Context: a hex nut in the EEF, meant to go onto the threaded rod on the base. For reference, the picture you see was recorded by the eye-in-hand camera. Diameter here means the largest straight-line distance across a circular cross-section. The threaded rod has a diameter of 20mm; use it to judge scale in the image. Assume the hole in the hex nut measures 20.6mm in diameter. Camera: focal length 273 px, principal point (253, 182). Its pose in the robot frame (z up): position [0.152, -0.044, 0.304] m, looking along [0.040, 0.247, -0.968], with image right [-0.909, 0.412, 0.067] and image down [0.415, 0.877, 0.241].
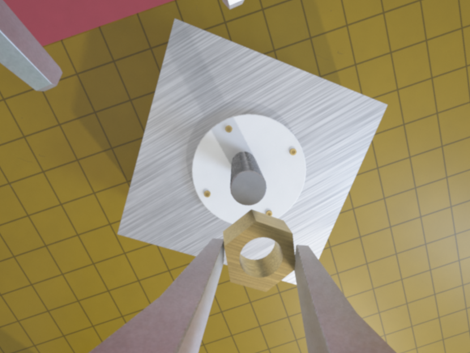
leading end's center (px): (255, 241)
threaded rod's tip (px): (248, 188)
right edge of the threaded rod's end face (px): (265, 185)
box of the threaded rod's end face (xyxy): [231, 171, 265, 204]
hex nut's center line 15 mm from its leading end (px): (260, 255)
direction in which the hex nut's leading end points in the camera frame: [-0.14, -0.23, 0.96]
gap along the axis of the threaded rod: 7.6 mm
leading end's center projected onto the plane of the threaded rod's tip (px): (254, 235)
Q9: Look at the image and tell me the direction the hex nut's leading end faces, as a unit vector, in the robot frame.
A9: [0.07, -0.02, -1.00]
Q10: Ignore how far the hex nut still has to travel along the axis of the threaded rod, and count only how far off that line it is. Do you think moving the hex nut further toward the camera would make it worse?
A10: No
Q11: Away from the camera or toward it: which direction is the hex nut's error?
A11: Away from the camera.
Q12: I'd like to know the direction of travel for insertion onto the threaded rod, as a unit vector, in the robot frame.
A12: [0.00, 0.00, -1.00]
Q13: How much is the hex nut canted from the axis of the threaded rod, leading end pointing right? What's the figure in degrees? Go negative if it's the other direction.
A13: -4
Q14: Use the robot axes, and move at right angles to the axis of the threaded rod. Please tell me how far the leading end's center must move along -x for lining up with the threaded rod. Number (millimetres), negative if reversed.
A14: 8.1
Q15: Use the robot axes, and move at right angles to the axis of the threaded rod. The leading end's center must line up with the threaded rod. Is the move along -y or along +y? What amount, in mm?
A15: -y, 26.0 mm
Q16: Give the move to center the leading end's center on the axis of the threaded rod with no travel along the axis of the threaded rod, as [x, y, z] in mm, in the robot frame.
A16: [-8.1, -26.0, 0.0]
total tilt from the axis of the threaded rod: 4°
